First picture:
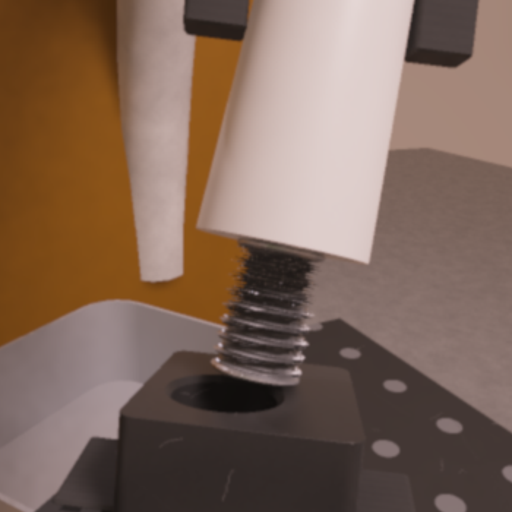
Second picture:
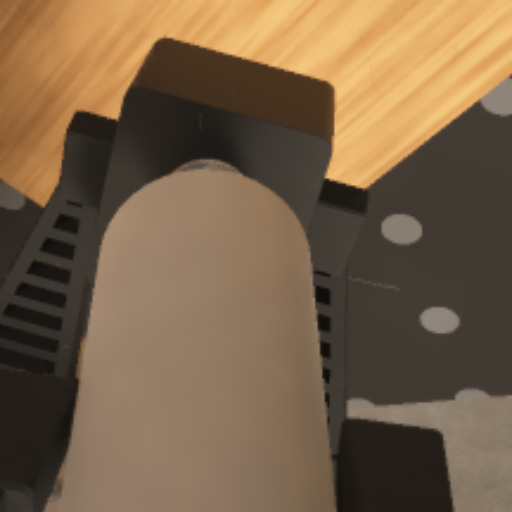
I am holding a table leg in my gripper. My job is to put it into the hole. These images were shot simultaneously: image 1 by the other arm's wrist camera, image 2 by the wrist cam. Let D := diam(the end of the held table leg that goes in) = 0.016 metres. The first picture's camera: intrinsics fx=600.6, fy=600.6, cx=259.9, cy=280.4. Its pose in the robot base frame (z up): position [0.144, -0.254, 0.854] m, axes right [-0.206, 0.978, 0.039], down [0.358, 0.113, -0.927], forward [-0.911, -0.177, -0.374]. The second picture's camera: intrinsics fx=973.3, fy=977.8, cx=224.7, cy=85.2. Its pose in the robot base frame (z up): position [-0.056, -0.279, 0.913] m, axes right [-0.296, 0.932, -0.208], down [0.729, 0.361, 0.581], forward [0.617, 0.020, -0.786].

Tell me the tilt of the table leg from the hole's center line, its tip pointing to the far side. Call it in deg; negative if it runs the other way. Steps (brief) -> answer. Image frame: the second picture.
If it were straight, the table leg would be seen about 30° from end-on
It's seen about 24° from end-on
Its tail end leans 30 - 24 = 6° to the near side, so its tip points to the far side
Answer: 6
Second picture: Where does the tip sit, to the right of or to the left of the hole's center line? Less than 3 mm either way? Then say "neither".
Right
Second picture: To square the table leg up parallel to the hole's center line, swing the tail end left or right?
Left
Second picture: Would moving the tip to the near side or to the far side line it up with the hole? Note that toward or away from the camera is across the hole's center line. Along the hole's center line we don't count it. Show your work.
The second picture: tip at (206, 201), hole at (174, 229)
The first picture: tip at (254, 374), hole at (225, 392)
Let g be the gap along the axis, d the offset away from the second picture's camera, and s the offset to the right in the second picture
s ≈ 3.7 mm
In the second picture it looks -5.9 mm out along the axis: 0.53 g + 0.85 d - 0.02 s = -5.9
In the first picture it looks 3.3 mm out along the axis: 0.95 g - 0.3 d - 0.05 s = 3.3
Solving: g = 1.3 mm, d = -7.6 mm
Answer: Far side
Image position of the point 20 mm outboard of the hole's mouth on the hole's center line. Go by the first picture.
(235, 268)
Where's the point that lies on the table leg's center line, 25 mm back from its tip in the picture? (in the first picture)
(284, 231)
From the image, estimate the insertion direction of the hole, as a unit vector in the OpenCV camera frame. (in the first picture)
[-0.09, 0.99, 0.12]
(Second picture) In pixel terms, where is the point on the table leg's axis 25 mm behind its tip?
(204, 277)
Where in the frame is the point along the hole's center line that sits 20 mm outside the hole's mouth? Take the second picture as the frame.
(151, 298)
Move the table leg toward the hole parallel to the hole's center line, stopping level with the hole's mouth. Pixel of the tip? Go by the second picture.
(208, 197)
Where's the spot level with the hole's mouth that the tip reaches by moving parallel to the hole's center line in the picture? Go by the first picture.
(254, 381)
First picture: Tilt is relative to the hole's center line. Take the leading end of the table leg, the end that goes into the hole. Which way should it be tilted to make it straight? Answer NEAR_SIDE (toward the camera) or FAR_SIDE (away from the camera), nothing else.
FAR_SIDE
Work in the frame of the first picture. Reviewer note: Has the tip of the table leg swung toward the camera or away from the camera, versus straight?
The tip has swung 6° toward the camera.
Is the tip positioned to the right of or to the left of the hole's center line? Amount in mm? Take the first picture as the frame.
4.6 mm right
